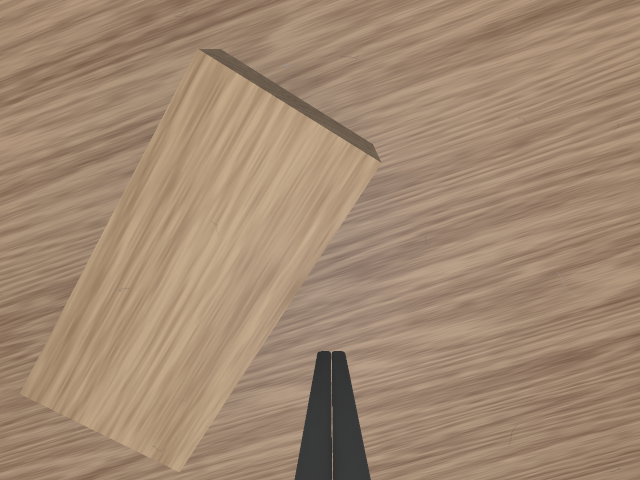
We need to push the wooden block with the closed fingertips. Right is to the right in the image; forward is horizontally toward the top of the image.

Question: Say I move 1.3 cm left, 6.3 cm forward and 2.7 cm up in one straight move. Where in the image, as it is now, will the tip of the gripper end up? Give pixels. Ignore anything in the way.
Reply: (268, 152)

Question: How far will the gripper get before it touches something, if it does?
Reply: All the way

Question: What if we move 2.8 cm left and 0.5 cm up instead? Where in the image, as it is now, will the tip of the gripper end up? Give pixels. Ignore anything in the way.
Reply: (229, 367)

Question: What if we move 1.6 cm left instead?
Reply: (274, 358)
